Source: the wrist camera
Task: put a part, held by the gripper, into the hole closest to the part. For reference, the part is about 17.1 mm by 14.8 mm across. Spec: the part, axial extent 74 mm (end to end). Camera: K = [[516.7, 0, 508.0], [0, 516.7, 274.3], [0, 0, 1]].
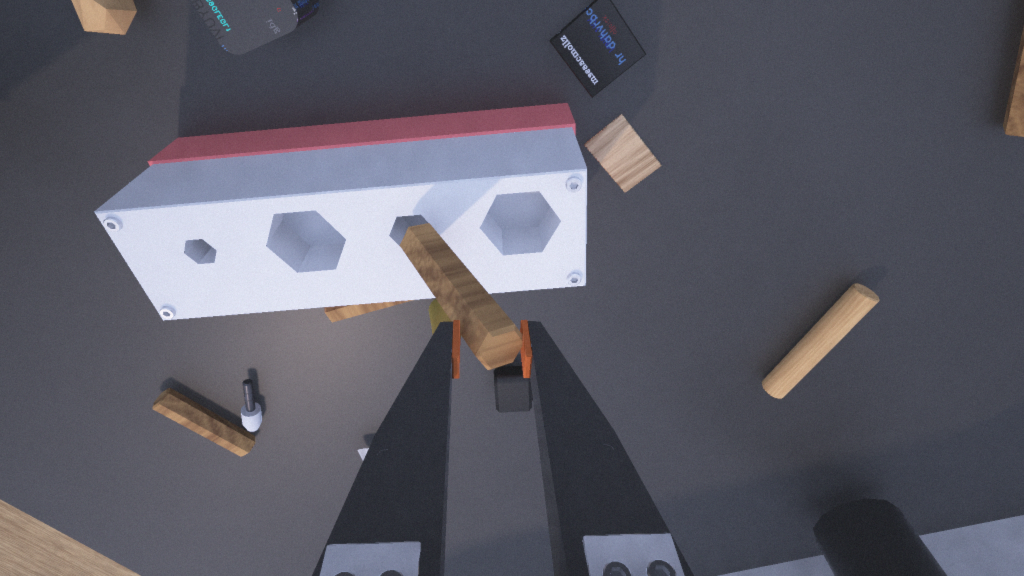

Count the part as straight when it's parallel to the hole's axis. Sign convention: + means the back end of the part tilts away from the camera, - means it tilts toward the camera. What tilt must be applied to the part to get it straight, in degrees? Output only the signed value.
+10.2
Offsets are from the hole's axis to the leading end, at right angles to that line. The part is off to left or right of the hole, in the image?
Right
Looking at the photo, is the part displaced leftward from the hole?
No
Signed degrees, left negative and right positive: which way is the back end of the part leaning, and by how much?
+23.9°
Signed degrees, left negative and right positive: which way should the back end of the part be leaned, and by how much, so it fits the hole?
-23.9°
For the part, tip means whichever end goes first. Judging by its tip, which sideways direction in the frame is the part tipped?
Left
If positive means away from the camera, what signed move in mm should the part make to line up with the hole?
+1 mm
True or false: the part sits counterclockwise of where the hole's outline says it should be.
False.
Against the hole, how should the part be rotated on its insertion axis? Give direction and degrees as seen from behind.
Anticlockwise 7.7°
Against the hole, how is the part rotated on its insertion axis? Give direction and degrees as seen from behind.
Clockwise 7.7°
